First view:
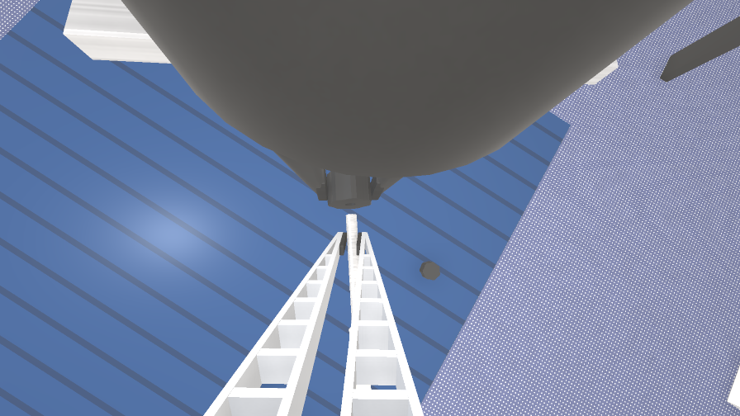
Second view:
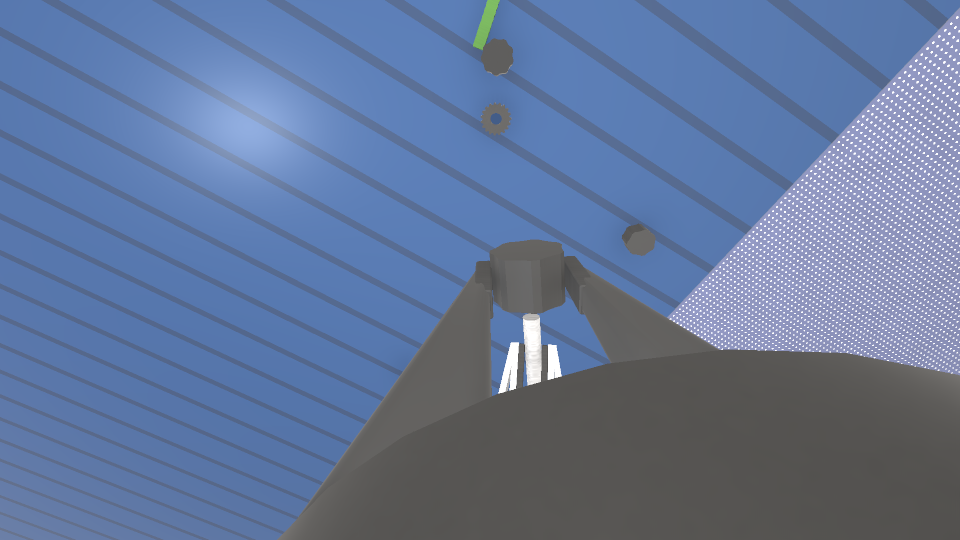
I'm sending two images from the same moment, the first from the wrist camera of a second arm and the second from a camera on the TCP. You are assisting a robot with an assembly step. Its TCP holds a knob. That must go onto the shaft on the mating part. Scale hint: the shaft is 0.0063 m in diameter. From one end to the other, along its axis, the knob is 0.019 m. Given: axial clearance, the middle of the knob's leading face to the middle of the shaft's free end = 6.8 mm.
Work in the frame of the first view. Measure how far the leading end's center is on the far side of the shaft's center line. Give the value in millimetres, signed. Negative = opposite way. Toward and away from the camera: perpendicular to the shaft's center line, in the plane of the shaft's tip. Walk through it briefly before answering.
The first view: leading end at (350, 204), shaft at (351, 215)
The second view: leading end at (529, 298), shaft at (531, 317)
Let g be the gap along the axis, d the offset away from the first view's camera, and s the offset to the right in the first view
s ≈ -0.1 mm
In the first view it looks 6.4 mm out along the axis: 0.98 g - 0.21 d = 6.4
In the second view it looks 6.7 mm out along the axis: 0.91 g + 0.42 d + 0.01 s = 6.7
Solving: g = 6.8 mm, d = 1.2 mm
=> 1.2
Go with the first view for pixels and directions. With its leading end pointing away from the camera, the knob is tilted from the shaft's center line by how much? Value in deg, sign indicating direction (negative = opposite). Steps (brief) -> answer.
Leading end at (350, 204)
10 mm back along its center line: (349, 188)
If it were straight, that would be at (349, 188)
The difference has a component of 0.1 px nearer to the camera
At about 0.51 px/mm, that's 0.1 / 0.51 = 0.2 mm
Its rear end leans asin(0.2 / 10) = 1° that way, so its leading end points further from the camera
=> 1
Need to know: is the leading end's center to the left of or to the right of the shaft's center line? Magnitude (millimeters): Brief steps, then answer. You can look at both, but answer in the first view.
Leading end at (350, 204), shaft at (351, 215)
Gap along the axis ≈ 6.8 mm
Pushed straight on, it lands at (351, 215)
Its miss has a component of 0.1 px to the left
Scale that way ≈ 1.71 px/mm
Offset = 0.1 / 1.71 = 0.1 mm
=> 0.1 mm left
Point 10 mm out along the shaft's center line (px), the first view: (350, 198)
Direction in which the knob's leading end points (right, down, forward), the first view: [0.07, 0.97, -0.21]
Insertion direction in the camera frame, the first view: [0.08, 0.97, -0.23]
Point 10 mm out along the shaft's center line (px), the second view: (529, 292)
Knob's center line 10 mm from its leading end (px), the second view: (528, 273)
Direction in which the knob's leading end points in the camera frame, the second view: [0.10, 0.95, 0.31]
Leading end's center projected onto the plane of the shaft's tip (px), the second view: (530, 315)
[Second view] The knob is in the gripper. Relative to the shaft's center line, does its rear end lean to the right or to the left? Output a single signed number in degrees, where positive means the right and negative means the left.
0
